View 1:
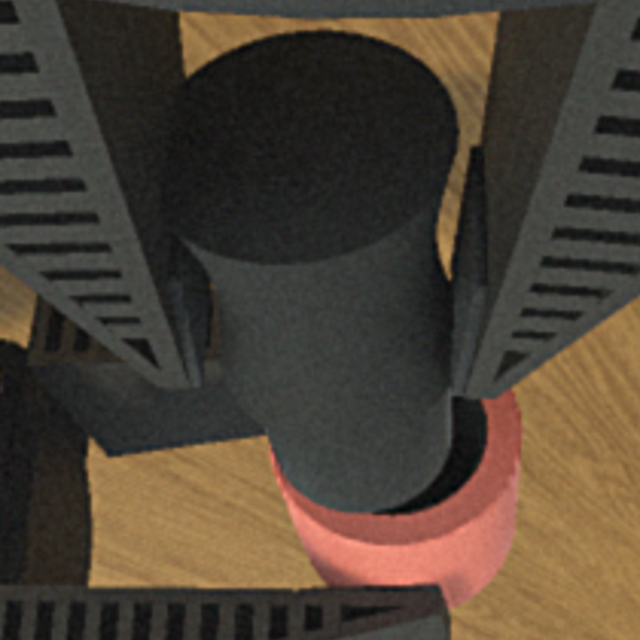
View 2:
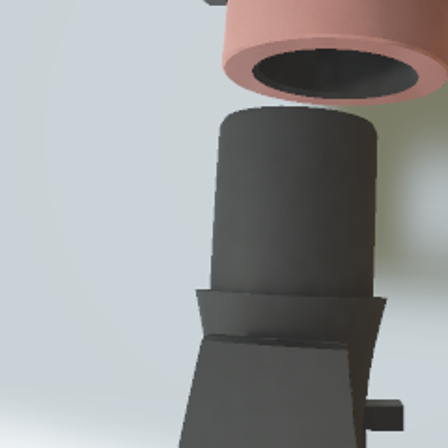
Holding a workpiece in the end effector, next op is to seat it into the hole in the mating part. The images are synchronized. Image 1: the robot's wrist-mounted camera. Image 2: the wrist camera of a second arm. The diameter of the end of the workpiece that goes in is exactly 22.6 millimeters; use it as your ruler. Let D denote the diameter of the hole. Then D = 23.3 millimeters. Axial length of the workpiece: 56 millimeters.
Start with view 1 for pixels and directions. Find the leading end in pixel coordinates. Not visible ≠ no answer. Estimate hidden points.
(362, 434)

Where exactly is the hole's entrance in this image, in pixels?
(394, 429)

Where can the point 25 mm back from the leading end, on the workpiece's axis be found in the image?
(340, 330)

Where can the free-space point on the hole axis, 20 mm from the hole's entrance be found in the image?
(382, 354)

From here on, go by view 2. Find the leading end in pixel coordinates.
(298, 125)

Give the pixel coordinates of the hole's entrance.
(335, 76)

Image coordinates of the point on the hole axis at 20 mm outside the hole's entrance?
(330, 209)

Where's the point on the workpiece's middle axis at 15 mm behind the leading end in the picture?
(294, 229)

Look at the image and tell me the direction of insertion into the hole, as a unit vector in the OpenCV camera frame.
[0.03, -0.98, 0.21]

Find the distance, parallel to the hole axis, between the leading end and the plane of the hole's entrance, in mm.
8.5 mm

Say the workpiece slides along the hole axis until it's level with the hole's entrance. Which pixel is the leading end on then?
(301, 69)

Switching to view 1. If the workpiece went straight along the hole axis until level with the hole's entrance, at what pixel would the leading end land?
(368, 462)

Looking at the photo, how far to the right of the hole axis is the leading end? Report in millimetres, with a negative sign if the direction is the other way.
-4.2

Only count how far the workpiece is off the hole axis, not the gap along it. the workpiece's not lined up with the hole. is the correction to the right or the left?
to the right

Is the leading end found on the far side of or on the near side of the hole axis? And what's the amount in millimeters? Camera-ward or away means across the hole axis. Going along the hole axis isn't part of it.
4.2 mm to the near side

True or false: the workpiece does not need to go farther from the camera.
False
